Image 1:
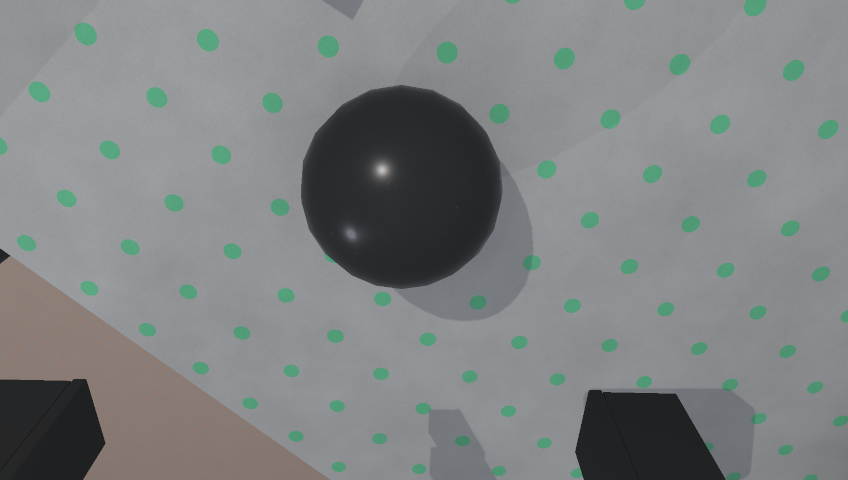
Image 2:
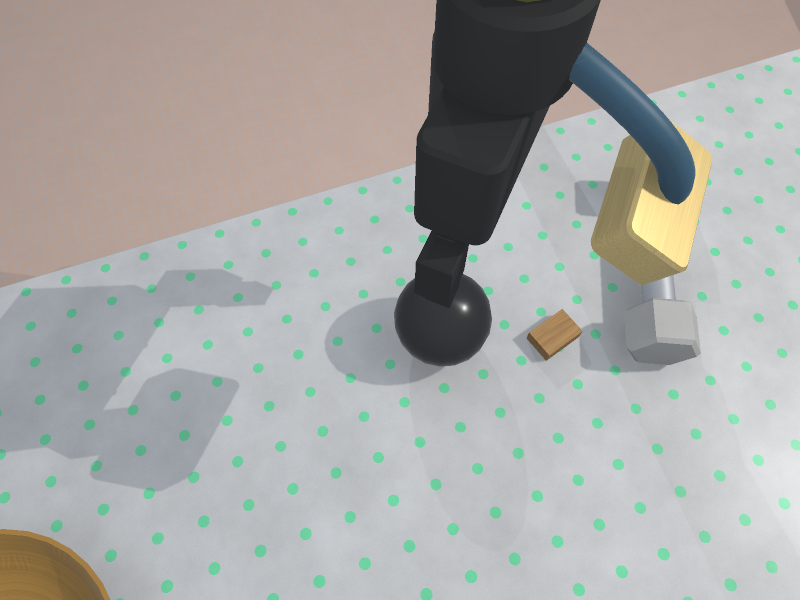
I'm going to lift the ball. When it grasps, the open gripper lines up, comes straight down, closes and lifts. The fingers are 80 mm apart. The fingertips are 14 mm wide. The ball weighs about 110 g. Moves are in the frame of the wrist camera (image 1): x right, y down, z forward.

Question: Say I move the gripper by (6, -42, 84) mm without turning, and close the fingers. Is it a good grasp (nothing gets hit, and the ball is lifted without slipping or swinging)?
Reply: No.

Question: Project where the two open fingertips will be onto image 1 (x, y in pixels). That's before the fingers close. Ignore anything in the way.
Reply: (269, 196) and (525, 203)

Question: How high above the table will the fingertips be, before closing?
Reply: 62 mm
